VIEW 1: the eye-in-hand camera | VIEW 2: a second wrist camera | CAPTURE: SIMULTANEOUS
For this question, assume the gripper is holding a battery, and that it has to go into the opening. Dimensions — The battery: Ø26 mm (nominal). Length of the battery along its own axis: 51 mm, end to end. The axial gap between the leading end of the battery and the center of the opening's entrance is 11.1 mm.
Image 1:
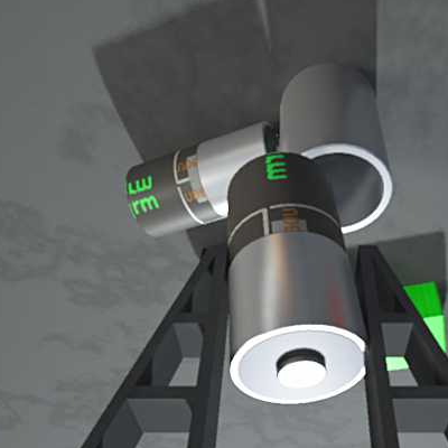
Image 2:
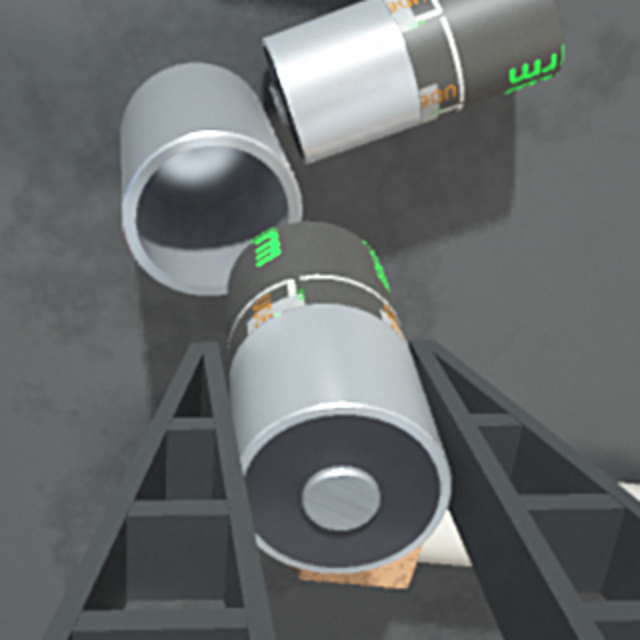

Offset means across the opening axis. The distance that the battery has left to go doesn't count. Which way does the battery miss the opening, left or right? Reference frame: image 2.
right

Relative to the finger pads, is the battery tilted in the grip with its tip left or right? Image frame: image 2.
right

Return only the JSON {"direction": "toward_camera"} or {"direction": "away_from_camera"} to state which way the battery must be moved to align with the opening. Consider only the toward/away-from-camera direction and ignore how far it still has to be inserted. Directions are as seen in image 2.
{"direction": "toward_camera"}

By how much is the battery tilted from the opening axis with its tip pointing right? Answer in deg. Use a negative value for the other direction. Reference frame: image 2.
5

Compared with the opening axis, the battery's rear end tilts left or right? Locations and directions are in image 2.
left
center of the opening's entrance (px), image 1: (335, 193)
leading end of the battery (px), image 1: (279, 195)
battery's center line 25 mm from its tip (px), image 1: (289, 269)
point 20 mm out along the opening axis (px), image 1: (339, 244)
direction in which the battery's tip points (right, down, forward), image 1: [-0.09, -0.73, 0.67]
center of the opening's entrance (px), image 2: (212, 218)
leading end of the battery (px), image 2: (304, 291)
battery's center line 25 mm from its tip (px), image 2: (319, 376)
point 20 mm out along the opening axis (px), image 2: (224, 271)
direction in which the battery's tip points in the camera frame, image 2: [0.07, -0.45, 0.89]
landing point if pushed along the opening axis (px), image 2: (293, 261)
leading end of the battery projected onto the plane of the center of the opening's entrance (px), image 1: (280, 168)
